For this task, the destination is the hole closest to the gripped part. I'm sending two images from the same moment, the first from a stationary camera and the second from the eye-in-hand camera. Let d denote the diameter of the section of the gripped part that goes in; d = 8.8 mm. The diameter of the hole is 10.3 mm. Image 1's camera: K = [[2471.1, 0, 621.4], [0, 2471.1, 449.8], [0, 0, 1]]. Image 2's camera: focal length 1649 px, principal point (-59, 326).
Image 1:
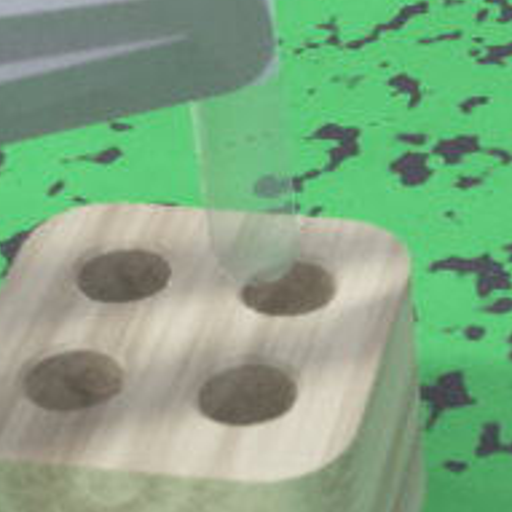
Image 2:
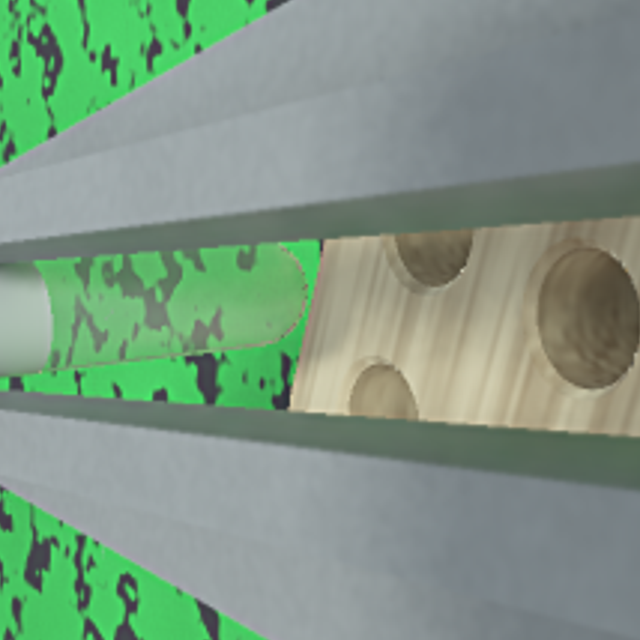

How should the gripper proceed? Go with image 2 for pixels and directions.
Swing the gripped part's back end 2° toward the top of the picture, pivoting on its leading end. Shift the gripped part 0.46 cm toward the top of the picture and 0.31 cm to the near side. Then push it straight in.
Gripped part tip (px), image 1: (258, 277)
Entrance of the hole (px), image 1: (247, 389)
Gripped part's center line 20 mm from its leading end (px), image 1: (237, 104)
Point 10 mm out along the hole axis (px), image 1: (237, 311)
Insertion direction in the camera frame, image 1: [0.00, 0.77, 0.64]
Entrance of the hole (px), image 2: (425, 223)
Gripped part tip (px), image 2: (297, 287)
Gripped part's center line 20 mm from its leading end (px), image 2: (75, 310)
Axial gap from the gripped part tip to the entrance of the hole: 1.04 cm
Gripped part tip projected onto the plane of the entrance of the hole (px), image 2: (404, 281)
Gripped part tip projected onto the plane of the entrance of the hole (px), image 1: (268, 357)
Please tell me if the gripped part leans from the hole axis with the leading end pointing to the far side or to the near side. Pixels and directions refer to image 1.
Near side
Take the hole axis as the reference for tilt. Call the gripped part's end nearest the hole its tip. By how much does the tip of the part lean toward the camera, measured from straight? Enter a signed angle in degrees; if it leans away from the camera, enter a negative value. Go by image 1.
2°
